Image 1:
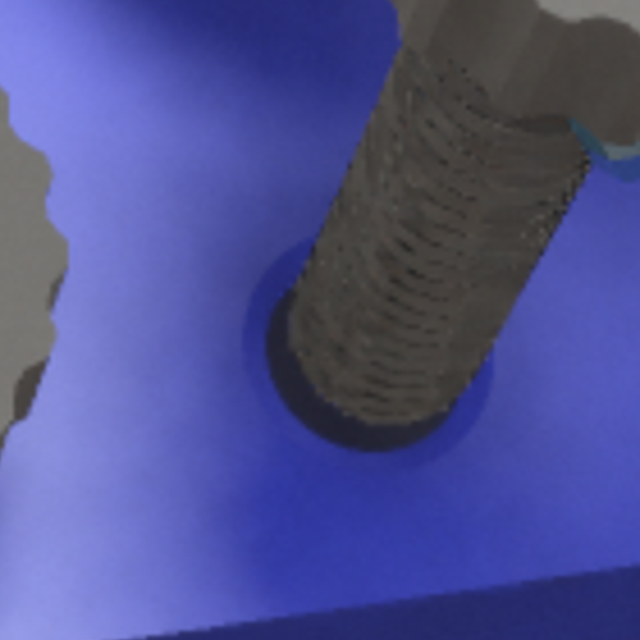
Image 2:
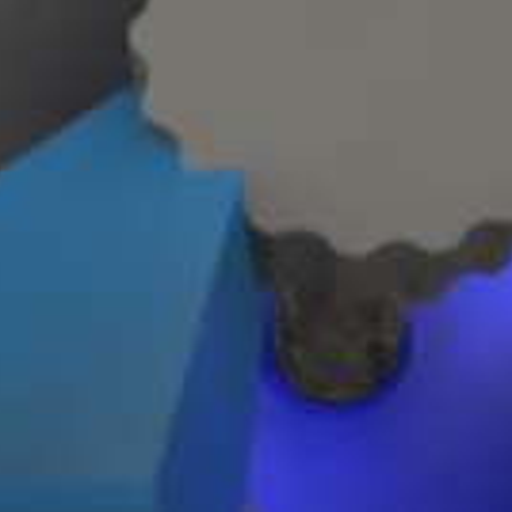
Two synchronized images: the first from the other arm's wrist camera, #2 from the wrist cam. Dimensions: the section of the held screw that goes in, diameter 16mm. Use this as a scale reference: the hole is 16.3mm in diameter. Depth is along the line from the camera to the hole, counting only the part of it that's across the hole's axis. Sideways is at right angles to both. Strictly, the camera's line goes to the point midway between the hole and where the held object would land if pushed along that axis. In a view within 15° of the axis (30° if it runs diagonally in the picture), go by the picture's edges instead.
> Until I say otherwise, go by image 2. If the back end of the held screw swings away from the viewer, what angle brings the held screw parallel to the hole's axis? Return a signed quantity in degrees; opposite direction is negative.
1

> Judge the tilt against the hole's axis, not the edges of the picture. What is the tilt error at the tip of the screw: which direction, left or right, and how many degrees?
Left, 2°

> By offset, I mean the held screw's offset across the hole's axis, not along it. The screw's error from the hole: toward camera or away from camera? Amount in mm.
Toward camera, 1 mm.

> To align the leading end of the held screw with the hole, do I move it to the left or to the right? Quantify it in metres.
0.000 m
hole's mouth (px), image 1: (369, 347)
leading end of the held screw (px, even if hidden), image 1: (383, 334)
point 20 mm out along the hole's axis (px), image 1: (427, 244)
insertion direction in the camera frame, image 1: [-0.21, 0.56, 0.80]
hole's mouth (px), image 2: (333, 339)
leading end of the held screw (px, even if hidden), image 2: (333, 341)
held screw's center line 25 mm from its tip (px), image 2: (342, 271)
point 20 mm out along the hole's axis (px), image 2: (334, 283)
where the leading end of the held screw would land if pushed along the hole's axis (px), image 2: (333, 346)
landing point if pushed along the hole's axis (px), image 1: (378, 343)
